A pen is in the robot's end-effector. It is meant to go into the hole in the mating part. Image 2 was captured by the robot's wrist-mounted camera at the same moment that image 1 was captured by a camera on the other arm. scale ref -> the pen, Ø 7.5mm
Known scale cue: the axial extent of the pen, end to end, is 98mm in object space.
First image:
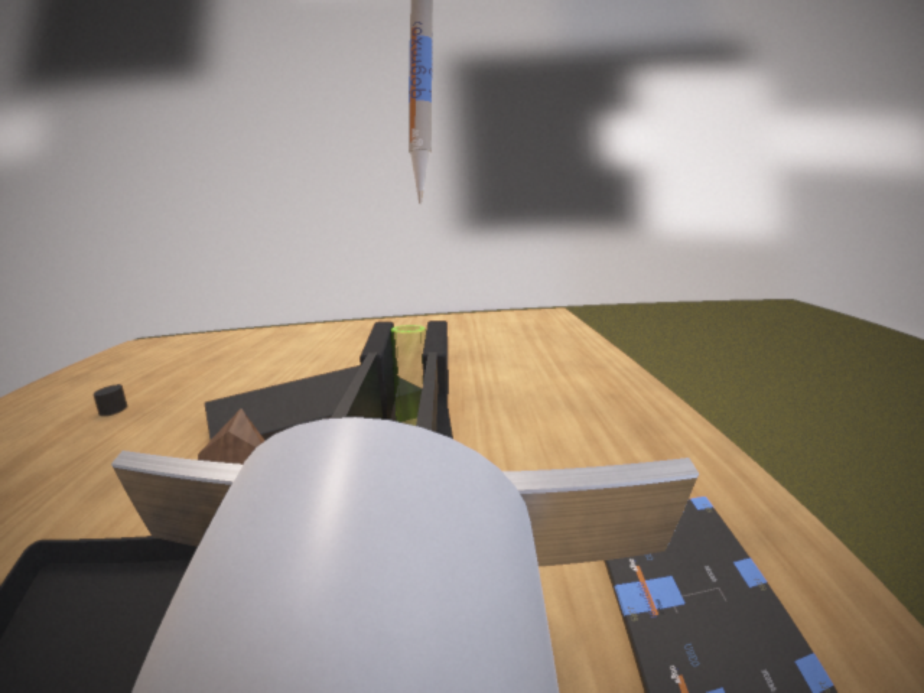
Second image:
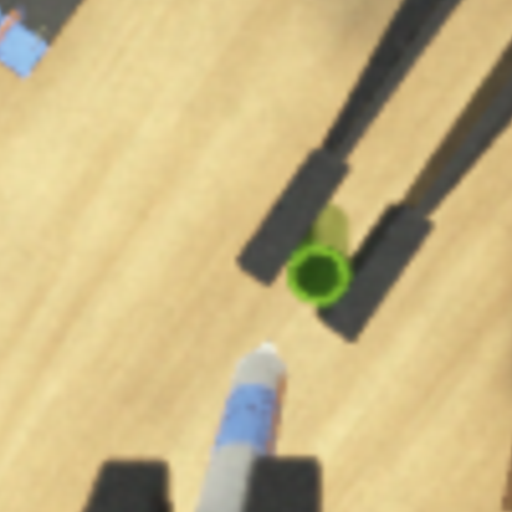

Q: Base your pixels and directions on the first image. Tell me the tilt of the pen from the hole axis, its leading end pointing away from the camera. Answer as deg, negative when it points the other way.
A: 0.5
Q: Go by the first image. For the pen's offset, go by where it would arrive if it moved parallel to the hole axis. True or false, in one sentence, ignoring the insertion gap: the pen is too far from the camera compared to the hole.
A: True, it is too far from the camera.
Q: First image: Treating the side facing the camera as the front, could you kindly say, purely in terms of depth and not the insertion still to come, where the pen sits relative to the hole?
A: Behind it
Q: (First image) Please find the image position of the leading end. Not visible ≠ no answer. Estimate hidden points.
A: x=420, y=204
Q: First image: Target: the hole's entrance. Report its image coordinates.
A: x=408, y=328
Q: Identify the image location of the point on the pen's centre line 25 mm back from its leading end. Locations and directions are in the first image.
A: x=420, y=129
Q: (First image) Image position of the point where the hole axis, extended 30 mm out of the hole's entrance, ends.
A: x=405, y=233
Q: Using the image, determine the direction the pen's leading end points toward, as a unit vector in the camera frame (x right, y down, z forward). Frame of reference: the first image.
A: [0.00, 0.97, 0.26]
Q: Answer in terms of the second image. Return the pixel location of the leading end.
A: x=268, y=343
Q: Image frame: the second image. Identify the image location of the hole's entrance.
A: x=317, y=275
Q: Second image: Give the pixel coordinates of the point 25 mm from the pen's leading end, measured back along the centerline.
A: x=257, y=391
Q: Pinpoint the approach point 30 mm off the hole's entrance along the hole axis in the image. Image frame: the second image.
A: x=311, y=318
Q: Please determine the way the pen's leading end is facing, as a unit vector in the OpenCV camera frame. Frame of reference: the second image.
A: [-0.03, -0.39, 0.92]
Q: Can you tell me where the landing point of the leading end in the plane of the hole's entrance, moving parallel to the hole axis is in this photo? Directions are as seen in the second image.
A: x=282, y=283
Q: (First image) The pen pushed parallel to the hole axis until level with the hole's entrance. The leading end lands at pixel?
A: x=422, y=325
